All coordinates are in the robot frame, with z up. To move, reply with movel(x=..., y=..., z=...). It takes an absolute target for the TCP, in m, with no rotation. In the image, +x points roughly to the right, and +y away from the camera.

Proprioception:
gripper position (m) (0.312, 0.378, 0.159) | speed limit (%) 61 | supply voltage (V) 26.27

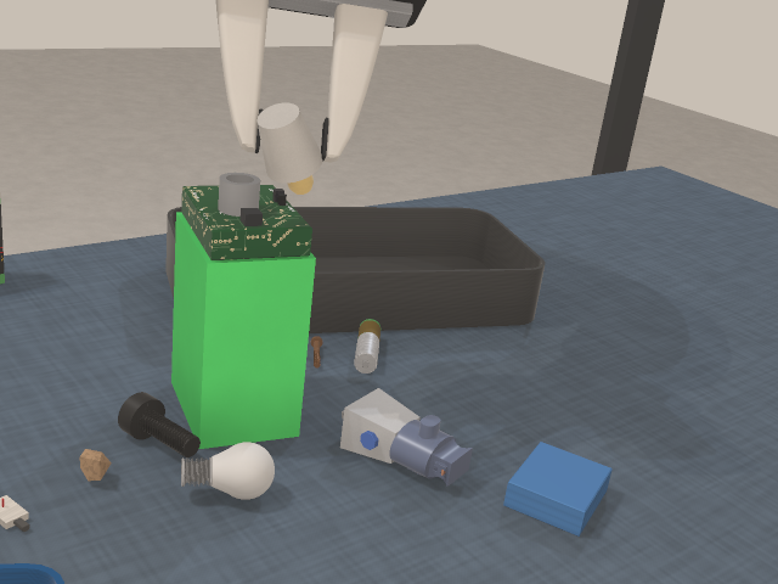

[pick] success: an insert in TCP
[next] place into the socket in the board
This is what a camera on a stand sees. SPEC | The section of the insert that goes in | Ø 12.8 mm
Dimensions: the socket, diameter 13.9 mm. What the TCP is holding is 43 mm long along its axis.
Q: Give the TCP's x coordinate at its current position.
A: 0.312 m
